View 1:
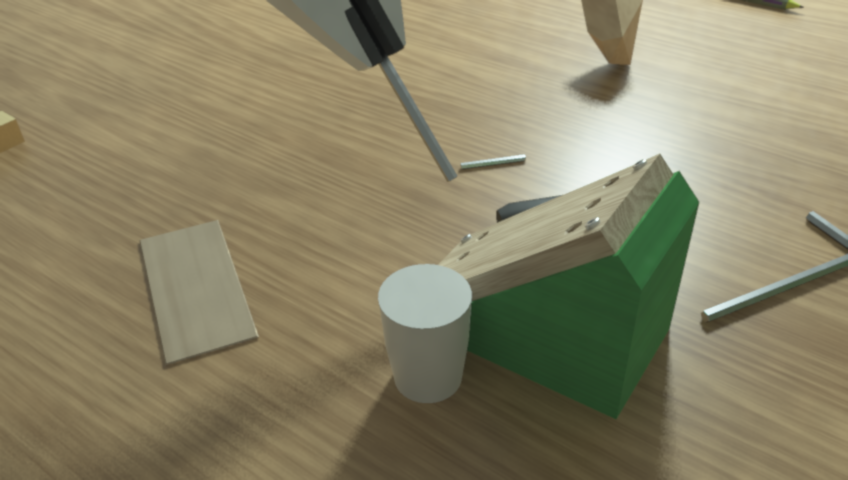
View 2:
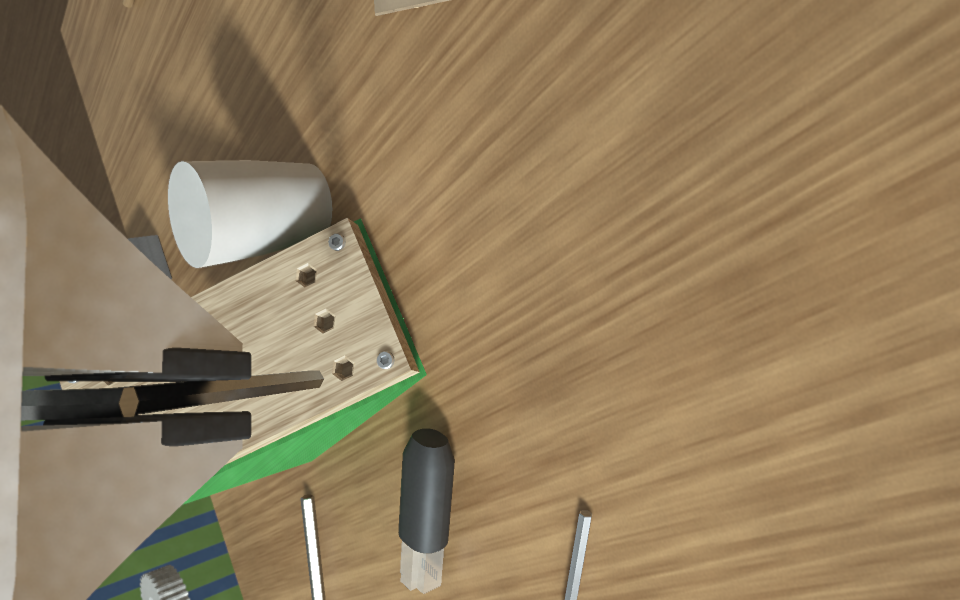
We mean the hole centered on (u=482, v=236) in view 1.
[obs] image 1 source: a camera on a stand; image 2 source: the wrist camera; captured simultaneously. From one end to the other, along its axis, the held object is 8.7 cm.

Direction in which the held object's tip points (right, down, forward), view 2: [0.16, 0.05, 0.99]
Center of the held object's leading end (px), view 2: (315, 379)
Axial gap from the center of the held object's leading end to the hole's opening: 26 mm
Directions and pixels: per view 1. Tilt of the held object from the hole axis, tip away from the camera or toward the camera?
Toward
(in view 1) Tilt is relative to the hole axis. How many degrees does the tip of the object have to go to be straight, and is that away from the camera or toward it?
5°, away from the camera
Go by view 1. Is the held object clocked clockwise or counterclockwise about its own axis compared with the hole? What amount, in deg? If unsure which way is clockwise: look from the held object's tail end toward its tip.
23 degrees clockwise
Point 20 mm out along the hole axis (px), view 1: (454, 196)
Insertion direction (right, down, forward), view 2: [0.21, 0.16, 0.97]
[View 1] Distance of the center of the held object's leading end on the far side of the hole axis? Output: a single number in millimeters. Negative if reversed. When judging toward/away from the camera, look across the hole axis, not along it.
+4
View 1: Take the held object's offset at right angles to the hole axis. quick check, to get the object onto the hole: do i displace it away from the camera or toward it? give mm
toward the camera, 4 mm
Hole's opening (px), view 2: (343, 368)
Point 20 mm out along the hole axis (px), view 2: (314, 362)
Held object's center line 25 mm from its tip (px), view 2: (275, 383)
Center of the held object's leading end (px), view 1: (452, 179)
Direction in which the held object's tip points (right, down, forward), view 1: [0.51, 0.86, 0.09]
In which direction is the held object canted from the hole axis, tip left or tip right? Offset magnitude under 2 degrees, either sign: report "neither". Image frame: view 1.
Left
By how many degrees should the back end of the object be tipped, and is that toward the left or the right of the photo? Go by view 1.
5°, toward the left.
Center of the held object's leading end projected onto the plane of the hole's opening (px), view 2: (351, 384)
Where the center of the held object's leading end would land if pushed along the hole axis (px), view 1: (487, 229)
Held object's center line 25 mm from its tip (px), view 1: (421, 126)
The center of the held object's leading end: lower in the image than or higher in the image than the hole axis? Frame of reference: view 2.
Lower
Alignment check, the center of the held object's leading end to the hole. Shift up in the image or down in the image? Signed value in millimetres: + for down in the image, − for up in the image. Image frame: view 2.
-4
